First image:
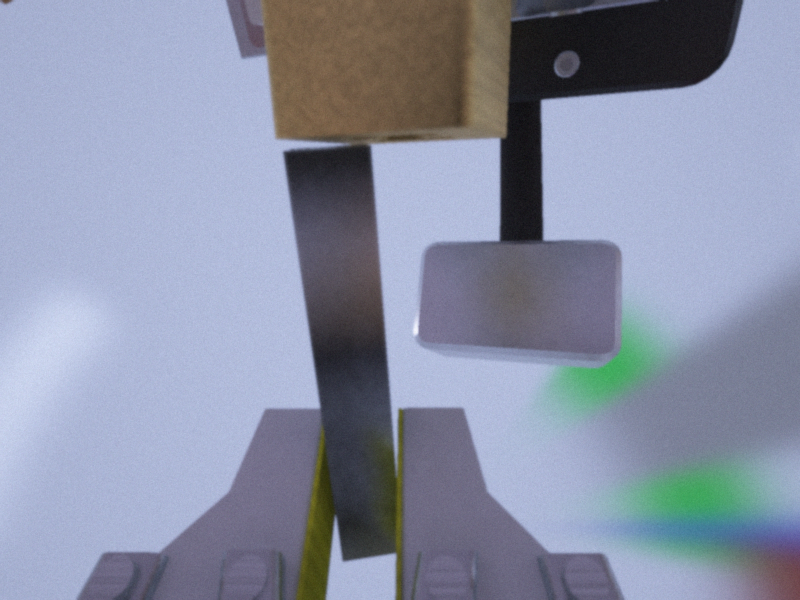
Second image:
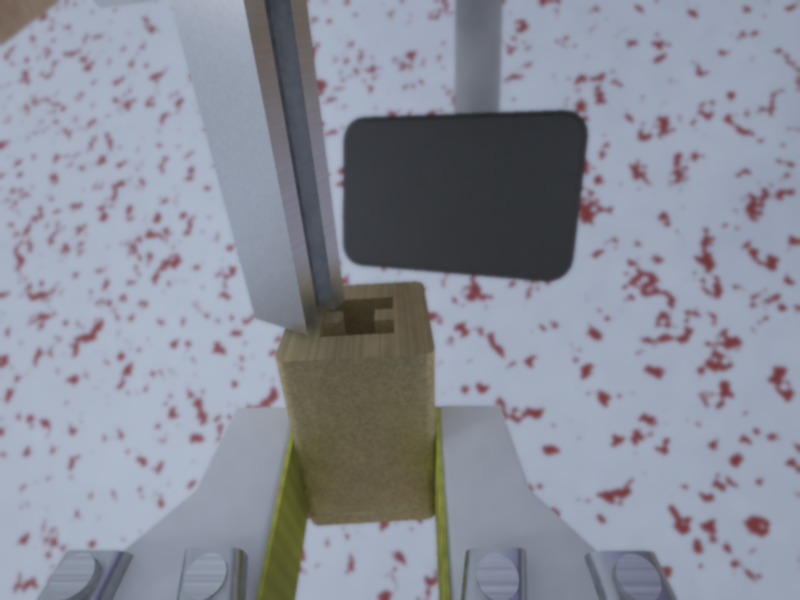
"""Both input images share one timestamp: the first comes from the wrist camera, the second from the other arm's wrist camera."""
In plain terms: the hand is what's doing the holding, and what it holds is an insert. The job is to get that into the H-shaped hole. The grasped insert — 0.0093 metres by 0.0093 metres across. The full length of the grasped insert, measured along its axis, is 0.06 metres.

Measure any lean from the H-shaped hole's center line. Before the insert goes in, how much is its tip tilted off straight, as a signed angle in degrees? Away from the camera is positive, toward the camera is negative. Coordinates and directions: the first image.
-3.9°
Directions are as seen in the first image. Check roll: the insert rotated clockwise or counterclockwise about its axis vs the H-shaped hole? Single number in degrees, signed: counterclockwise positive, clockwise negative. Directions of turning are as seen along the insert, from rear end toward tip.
-28.8
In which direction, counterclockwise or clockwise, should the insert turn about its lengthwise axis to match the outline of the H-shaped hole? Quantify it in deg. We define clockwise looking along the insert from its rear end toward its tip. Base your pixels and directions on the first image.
counterclockwise, 28.8°
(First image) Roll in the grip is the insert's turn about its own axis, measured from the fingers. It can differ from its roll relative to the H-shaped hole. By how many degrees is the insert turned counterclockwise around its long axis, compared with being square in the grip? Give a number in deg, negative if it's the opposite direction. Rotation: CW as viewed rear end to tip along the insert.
-8.4
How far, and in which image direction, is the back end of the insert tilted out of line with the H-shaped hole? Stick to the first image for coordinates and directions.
2.0° to the right
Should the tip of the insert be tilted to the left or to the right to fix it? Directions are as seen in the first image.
The tip should be tilted to the right.
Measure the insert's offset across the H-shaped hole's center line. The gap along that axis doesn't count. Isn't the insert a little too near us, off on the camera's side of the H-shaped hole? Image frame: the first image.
No
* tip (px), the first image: [328, 147]
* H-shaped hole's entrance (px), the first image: [401, 138]
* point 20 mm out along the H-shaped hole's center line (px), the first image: [405, 309]
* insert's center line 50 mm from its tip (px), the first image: [365, 485]
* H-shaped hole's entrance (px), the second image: [358, 315]
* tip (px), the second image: [301, 309]
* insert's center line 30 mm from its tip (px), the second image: [257, 83]
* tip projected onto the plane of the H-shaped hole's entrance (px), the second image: [301, 313]
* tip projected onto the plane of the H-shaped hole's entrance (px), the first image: [327, 141]
